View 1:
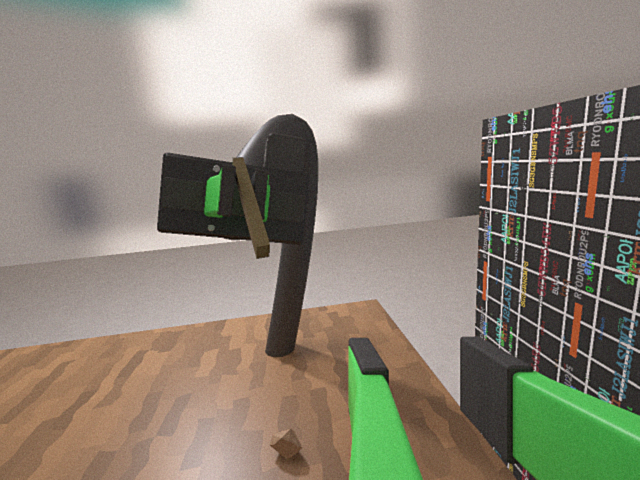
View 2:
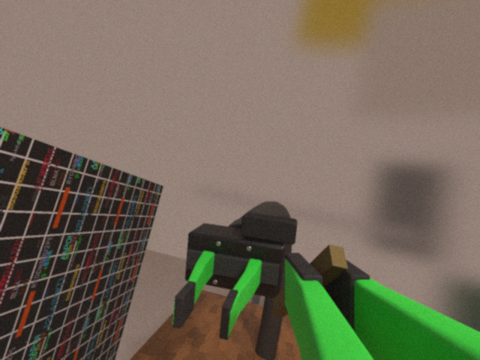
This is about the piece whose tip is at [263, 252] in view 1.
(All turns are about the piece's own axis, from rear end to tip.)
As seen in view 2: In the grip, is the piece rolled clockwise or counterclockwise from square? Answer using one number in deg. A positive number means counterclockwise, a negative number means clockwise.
-7.9

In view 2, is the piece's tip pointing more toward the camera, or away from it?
Away

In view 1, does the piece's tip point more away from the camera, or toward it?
Toward

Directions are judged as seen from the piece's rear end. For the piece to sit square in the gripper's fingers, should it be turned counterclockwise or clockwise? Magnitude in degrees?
7.9 deg counterclockwise
